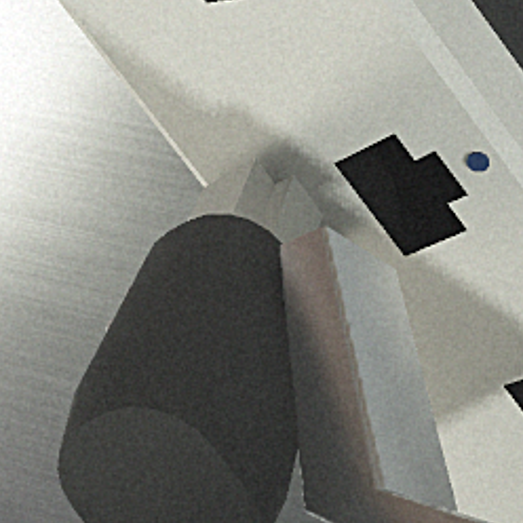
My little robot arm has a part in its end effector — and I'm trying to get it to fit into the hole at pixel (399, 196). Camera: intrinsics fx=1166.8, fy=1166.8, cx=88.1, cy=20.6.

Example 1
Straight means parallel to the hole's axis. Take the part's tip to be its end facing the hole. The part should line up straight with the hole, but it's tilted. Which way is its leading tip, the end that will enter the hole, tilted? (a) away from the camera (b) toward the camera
a
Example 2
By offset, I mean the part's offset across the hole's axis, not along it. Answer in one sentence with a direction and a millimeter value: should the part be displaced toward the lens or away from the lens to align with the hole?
It should be displaced 7.2 mm toward the lens.
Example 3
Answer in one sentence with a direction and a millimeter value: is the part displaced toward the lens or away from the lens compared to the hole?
It is displaced 7.2 mm away from the lens.
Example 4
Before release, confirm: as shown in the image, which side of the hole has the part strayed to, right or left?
Left
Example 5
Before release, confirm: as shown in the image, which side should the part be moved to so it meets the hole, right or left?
Right
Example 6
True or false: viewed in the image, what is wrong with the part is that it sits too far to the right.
False
